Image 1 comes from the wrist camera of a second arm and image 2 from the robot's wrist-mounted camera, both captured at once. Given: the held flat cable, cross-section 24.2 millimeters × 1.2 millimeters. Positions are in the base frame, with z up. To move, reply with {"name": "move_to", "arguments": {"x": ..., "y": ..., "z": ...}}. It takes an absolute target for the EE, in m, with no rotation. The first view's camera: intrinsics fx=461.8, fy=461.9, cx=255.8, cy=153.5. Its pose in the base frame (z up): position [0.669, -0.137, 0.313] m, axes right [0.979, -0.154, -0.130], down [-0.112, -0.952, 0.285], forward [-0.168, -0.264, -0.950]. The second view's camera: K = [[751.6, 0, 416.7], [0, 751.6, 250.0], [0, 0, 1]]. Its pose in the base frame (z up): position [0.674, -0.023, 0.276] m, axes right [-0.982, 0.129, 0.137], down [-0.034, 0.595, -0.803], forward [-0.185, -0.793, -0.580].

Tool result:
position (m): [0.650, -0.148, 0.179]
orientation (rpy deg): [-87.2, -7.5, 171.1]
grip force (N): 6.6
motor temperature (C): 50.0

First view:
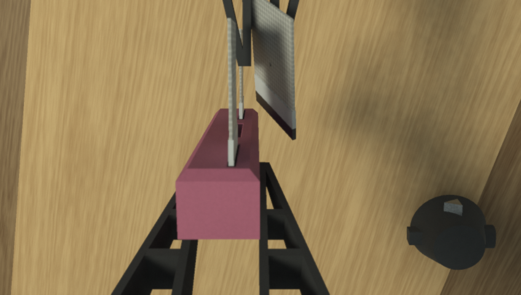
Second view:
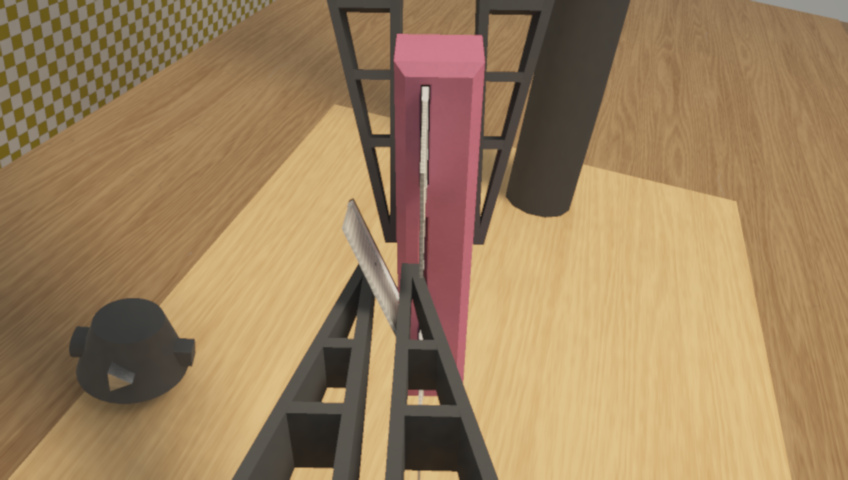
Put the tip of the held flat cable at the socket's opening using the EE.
{"name": "move_to", "arguments": {"x": 0.637, "y": -0.151, "z": 0.173}}
